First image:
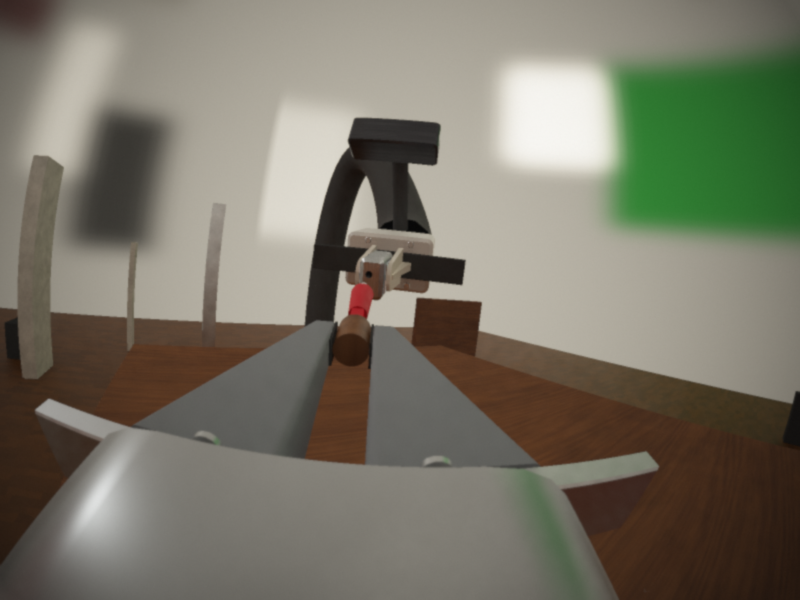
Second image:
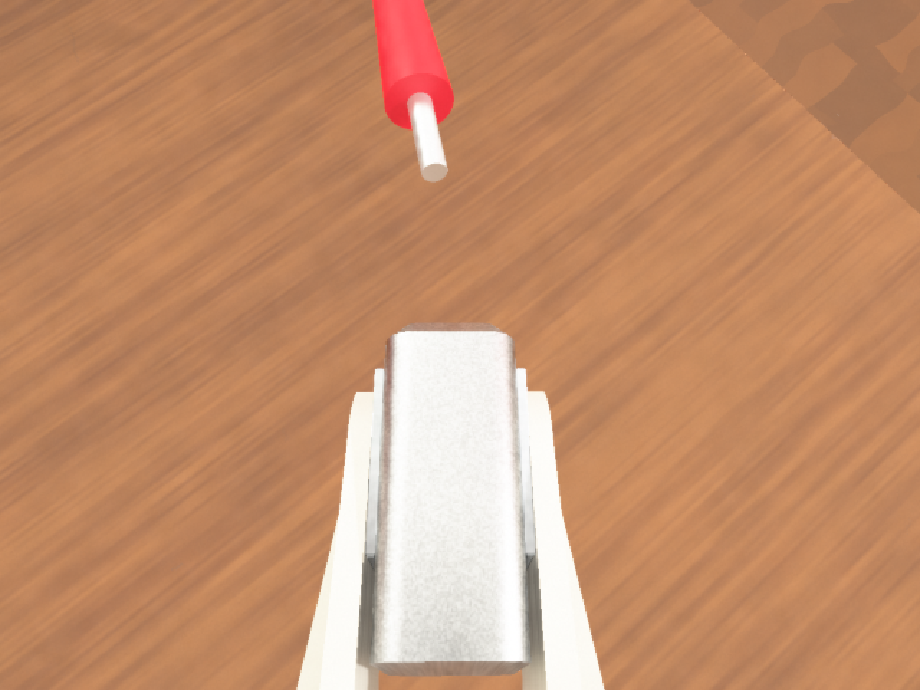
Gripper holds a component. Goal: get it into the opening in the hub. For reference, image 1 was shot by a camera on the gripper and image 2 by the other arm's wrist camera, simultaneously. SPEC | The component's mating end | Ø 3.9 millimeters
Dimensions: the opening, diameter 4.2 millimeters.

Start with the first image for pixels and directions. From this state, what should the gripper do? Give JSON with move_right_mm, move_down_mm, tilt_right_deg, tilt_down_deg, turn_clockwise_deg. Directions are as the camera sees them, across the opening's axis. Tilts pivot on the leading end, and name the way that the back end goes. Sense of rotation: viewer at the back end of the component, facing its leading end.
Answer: {"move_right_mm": -3.6, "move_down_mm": -0.4, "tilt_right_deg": -10, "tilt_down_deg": -3, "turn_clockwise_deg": 0}
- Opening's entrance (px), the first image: (368,274)
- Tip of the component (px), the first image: (363,286)
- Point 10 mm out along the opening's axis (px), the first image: (365,277)
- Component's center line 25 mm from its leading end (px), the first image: (360,300)
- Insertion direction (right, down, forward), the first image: [0.13, -0.24, 0.96]
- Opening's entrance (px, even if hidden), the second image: (460,353)
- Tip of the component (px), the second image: (434,172)
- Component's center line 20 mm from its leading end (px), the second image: (414,81)
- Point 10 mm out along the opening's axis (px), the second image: (460,286)
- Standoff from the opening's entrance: 29.9 mm
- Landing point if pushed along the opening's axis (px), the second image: (432,353)
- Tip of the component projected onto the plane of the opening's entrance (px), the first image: (374,275)
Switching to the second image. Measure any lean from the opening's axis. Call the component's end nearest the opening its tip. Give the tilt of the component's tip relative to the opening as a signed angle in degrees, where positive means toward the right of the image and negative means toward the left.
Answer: +9.8°
